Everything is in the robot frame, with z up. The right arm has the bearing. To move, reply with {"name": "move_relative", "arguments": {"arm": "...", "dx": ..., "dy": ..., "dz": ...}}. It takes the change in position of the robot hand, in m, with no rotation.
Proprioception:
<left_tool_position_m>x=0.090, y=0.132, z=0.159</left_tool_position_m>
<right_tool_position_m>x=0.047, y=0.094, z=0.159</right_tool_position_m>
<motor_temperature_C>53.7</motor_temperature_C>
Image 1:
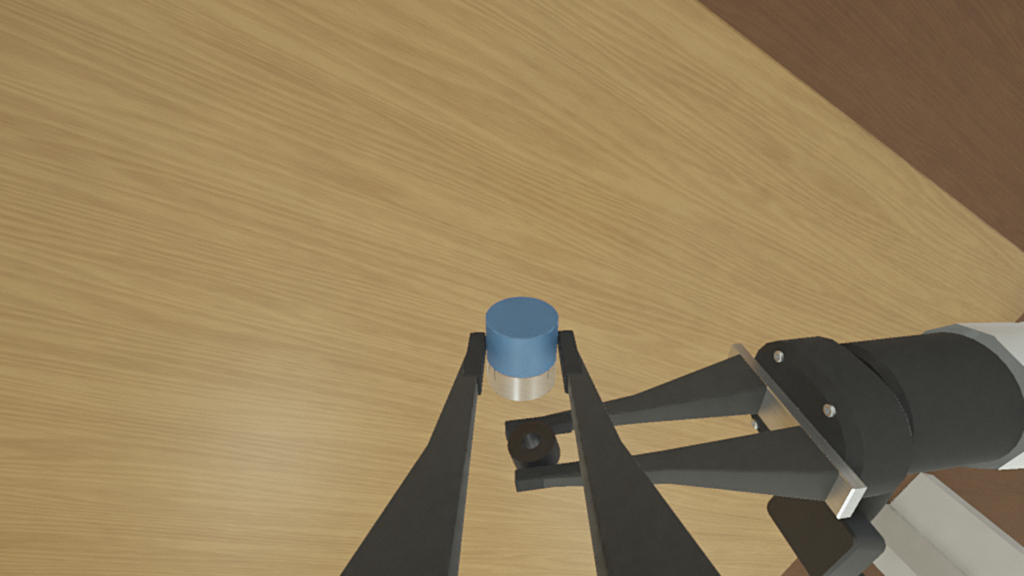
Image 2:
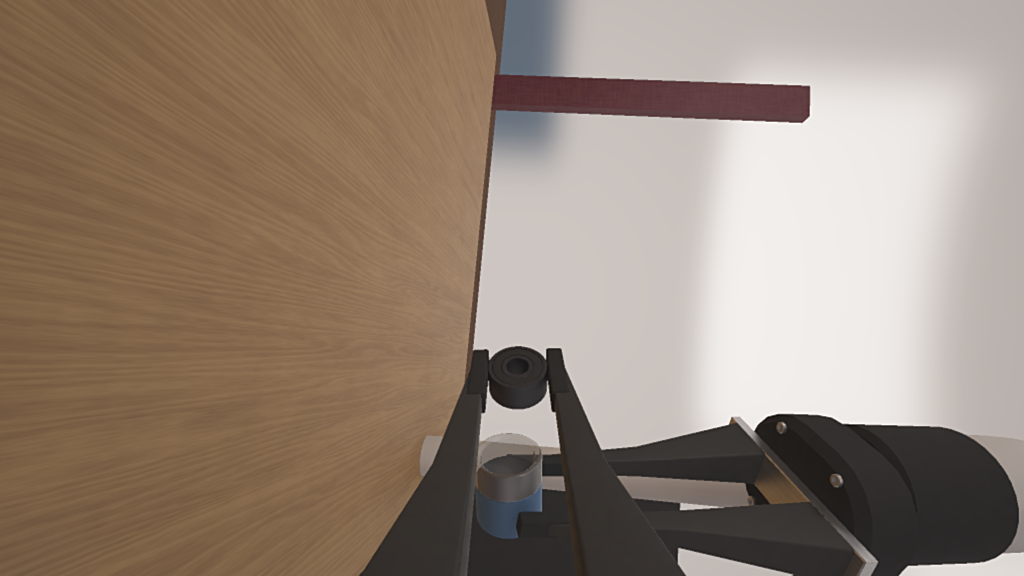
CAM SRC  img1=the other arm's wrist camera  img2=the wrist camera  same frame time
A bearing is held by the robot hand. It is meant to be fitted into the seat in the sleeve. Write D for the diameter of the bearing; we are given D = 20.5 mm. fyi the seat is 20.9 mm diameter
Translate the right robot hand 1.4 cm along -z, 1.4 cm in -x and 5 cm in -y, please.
{"name": "move_relative", "arguments": {"arm": "right", "dx": -0.014, "dy": -0.050, "dz": -0.014}}
